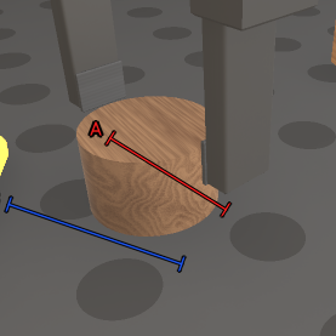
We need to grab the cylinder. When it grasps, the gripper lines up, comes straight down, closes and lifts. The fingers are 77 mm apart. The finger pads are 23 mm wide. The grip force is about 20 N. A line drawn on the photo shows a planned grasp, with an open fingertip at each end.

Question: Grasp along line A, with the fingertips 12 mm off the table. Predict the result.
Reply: It's held firmly, and lifts cleanly.
